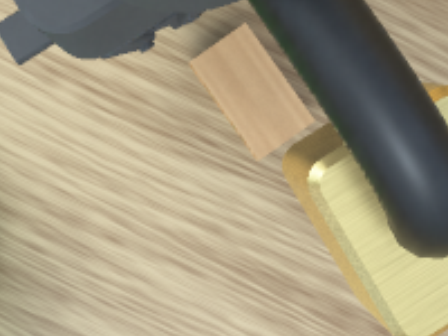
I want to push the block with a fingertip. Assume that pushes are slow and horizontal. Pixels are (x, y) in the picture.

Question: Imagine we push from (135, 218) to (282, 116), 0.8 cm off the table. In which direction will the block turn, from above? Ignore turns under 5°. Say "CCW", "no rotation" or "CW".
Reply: CCW
